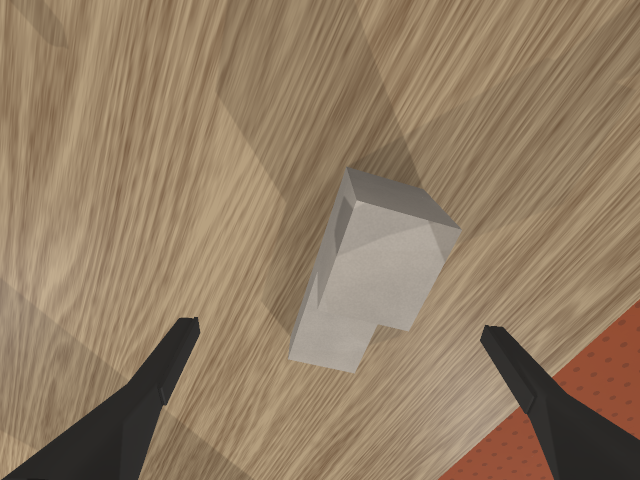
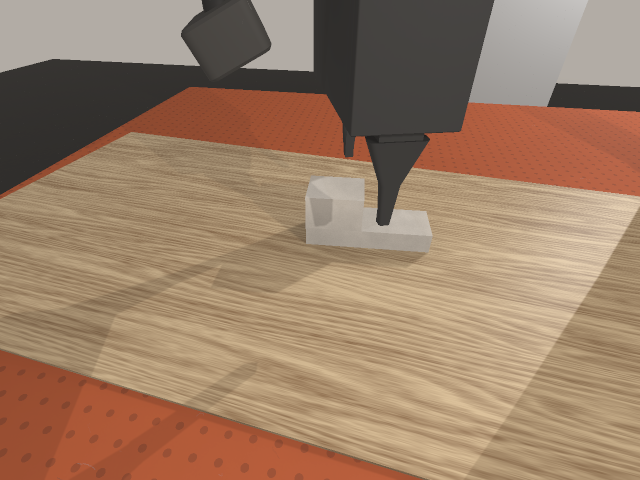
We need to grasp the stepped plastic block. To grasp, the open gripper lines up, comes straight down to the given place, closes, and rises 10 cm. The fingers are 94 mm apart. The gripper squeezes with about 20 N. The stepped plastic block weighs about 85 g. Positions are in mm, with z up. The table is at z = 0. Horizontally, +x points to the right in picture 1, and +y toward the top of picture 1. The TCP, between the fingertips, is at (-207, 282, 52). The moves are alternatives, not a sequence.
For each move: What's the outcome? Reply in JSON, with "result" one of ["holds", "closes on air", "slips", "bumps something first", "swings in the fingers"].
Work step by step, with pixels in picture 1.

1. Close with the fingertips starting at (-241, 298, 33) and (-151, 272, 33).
Open fingertips: (246, 256) and (479, 314)
Their height above the table: 33 mm
Way in: clear.
The fingers overlap it by 10 mm from their tips.
Width at the pads: 34 mm
Once gripped, the pads press on it head-on.
Weight: about 85 g
Center of mass: (361, 270), 2 mm horizontally from the middle of where it's gripped
The pads can hold that.
Answer: {"result": "holds"}

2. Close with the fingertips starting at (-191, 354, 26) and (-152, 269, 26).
Open fingertips: (396, 86) and (468, 310)
Their height above the table: 26 mm
Way in: clear.
The fingers overlap it by 17 mm from their tips.
They meet a corner or a slope.
That's too steep for friction to hold.
Answer: {"result": "slips"}

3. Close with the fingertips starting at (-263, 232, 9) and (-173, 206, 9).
Open fingertips: (224, 346) and (394, 382)
Their height above the table: 9 mm
Way in: clear.
Between the pads: nothing. They close 4 mm to the side of it.
Answer: {"result": "closes on air"}

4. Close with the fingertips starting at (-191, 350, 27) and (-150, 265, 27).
Open fingertips: (395, 102) and (471, 319)
Their height above the table: 27 mm
Way in: clear.
The fingers overlap it by 16 mm from their tips.
They meet a corner or a slope.
That's too steep for friction to hold.
Answer: {"result": "slips"}

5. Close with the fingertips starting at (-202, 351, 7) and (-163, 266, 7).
Open fingertips: (354, 93) and (428, 290)
Their height above the table: 7 mm
Way in: clear.
The fingers overlap it by 36 mm from their tips.
They meet a corner or a slope.
That's too steep for friction to hold.
Answer: {"result": "slips"}
